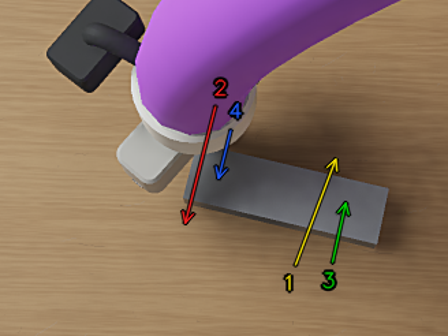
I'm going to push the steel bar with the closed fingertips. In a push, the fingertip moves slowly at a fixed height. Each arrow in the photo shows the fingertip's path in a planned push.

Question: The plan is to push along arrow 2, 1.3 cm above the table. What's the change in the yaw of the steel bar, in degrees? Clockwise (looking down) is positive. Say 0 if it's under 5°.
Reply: -36
